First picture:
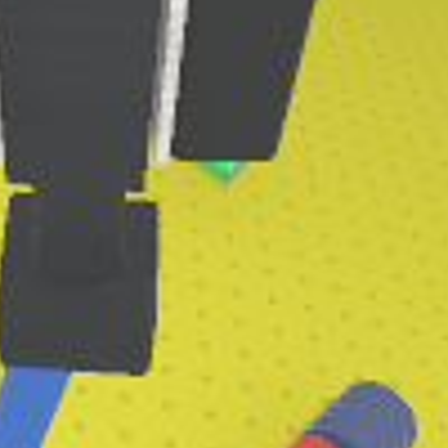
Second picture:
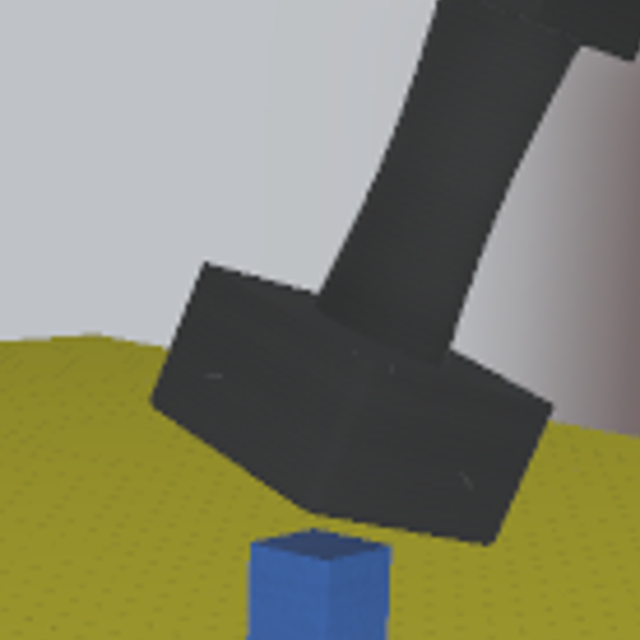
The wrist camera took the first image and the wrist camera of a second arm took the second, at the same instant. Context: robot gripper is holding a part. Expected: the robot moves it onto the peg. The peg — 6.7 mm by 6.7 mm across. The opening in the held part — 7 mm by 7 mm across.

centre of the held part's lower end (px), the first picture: [79, 303]
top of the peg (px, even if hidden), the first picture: [58, 316]
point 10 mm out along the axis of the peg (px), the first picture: [80, 261]
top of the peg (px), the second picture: [320, 544]
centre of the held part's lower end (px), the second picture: [318, 474]
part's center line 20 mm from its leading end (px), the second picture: [440, 184]
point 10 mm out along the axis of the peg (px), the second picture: [326, 389]
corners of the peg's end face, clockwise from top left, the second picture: [247, 542], [314, 528], [394, 545], [326, 561]
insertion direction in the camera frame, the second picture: [-0.02, 0.98, 0.17]
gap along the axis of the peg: 4 mm
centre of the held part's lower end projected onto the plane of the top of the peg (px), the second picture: [316, 537]
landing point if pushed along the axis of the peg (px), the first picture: [70, 325]
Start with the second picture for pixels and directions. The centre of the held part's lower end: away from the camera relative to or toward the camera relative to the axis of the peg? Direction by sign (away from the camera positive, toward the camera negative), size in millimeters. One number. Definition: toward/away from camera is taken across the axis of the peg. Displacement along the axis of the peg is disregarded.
2
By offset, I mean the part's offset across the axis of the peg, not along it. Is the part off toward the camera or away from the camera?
away from the camera
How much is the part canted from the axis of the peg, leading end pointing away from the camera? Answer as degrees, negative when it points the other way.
1
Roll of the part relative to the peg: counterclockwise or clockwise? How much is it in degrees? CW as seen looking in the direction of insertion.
8 deg clockwise
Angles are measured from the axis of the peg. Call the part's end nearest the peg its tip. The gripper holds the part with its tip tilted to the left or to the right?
The tip is tilted to the left.
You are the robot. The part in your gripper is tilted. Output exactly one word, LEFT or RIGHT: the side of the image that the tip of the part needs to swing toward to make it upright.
RIGHT
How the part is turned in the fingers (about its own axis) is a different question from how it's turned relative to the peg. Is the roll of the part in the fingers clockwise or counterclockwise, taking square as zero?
clockwise
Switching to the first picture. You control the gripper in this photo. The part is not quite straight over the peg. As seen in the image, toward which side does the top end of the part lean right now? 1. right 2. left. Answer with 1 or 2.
2
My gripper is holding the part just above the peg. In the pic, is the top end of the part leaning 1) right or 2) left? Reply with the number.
2
